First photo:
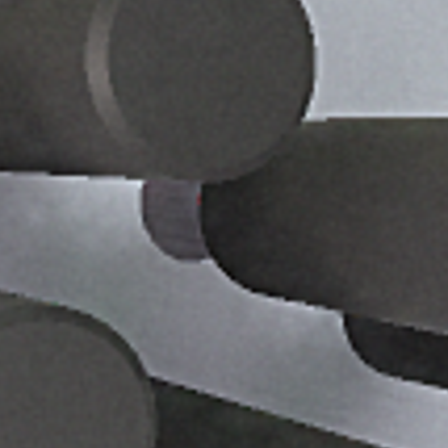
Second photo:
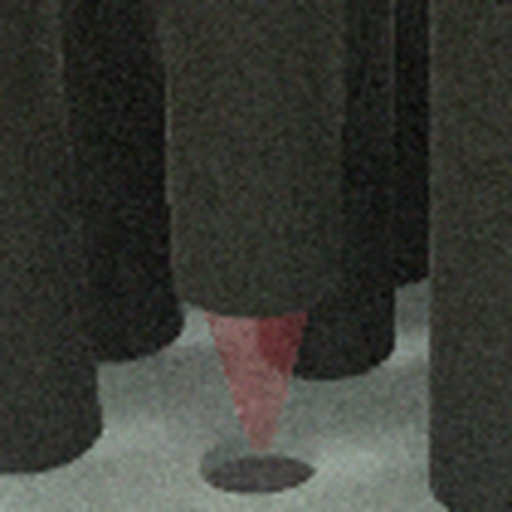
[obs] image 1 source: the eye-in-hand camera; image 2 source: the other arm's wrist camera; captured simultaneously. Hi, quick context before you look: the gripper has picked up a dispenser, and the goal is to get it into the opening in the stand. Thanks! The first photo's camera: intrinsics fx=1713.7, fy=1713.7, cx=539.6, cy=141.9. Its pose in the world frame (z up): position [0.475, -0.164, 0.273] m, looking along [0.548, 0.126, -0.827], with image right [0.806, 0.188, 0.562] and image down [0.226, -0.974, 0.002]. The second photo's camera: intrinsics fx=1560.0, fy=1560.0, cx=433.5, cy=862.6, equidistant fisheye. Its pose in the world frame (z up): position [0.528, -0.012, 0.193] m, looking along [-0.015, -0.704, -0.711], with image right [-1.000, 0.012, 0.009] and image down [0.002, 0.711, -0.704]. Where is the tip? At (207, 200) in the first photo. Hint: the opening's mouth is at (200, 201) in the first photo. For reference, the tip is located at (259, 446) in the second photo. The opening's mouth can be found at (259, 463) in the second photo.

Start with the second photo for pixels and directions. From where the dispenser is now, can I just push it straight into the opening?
Yes. It's lined up and straight, so guide it straight in.
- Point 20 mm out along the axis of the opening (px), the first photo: (285, 207)
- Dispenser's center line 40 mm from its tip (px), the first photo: (387, 218)
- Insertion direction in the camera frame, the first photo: [-0.56, 0.00, 0.83]
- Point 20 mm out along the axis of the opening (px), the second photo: (249, 291)
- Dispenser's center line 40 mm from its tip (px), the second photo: (254, 79)
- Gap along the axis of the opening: 2 mm
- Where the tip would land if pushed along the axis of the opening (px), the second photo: (261, 463)
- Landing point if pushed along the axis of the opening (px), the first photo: (199, 199)
